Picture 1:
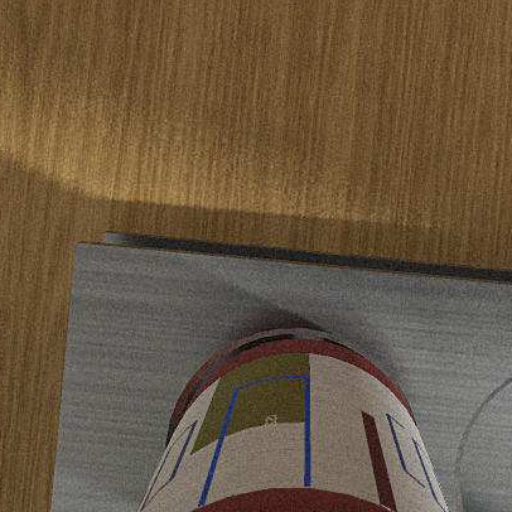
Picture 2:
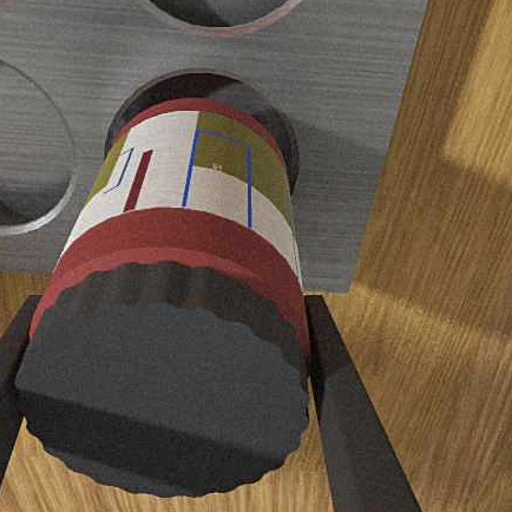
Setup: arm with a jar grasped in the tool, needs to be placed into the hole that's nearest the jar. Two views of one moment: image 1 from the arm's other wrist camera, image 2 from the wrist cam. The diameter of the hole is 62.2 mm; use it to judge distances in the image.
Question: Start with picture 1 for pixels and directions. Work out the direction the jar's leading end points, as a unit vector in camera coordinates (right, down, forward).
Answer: [-0.03, 0.01, 1.00]
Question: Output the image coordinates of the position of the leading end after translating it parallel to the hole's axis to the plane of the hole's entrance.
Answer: (299, 443)
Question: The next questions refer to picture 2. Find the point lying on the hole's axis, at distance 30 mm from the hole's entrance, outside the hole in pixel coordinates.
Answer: (199, 211)
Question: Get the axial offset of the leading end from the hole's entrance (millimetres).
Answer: 7
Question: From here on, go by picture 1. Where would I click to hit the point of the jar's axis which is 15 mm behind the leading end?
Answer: (296, 493)
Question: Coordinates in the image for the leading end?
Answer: (297, 458)
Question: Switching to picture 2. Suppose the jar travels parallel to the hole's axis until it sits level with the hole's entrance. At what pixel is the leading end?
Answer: (197, 175)
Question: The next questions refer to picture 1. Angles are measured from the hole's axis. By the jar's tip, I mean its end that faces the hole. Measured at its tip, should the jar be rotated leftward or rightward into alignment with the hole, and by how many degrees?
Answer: Rightward, 2°
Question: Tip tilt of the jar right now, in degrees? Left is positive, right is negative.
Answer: +2°
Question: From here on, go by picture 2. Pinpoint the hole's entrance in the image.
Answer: (201, 167)
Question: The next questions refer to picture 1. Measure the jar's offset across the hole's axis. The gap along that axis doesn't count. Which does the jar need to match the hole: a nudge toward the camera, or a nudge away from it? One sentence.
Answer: It needs a nudge away from the camera.
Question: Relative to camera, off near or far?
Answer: Near
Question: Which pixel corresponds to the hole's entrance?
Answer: (292, 455)
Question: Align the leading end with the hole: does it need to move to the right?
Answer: no
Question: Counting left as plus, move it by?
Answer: 1 mm
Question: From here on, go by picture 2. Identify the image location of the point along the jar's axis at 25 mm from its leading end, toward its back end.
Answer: (190, 225)
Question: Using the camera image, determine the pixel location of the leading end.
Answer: (196, 185)
